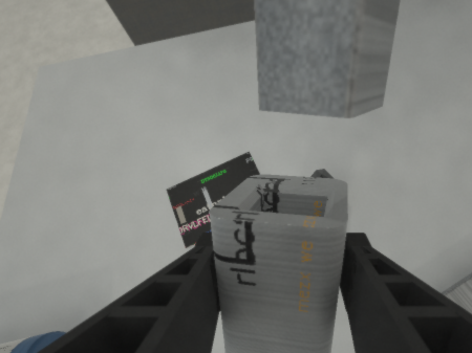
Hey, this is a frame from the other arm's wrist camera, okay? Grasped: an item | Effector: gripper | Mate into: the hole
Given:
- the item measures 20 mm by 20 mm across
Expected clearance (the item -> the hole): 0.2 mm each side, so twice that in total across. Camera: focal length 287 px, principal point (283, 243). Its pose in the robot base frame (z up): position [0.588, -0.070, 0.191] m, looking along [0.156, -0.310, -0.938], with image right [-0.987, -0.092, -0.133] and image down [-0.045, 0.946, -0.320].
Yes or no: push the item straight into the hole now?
No. Swing the item's rear end 5° away from the camera, pivoting on its tip. Roll it 21° counterclockwise, as seen from its rear end. Shift the item 6.9 mm left and 11.0 mm away from the camera. Then push it straight in.
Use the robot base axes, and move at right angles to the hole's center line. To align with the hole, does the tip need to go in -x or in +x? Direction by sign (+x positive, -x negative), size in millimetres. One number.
7.8
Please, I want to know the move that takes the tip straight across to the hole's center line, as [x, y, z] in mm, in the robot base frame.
[7.8, -7.6, -7.0]
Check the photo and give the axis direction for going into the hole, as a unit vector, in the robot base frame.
[0.04, 0.70, -0.71]
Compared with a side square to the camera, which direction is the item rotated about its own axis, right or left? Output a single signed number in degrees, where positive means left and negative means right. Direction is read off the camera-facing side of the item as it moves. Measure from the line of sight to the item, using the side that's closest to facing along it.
25
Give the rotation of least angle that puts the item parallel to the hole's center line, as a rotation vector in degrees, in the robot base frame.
[5, 0, 0]
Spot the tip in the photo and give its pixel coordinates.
(323, 107)
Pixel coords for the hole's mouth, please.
(290, 198)
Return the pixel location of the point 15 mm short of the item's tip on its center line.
(328, 17)
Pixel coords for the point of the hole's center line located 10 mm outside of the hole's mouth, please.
(291, 162)
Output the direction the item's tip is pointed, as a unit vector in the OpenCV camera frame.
[0.00, 0.85, 0.53]
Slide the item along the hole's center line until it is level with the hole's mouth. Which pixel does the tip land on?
(315, 213)
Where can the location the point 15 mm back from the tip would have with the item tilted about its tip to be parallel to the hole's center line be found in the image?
(329, 18)
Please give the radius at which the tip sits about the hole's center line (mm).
13.0 mm
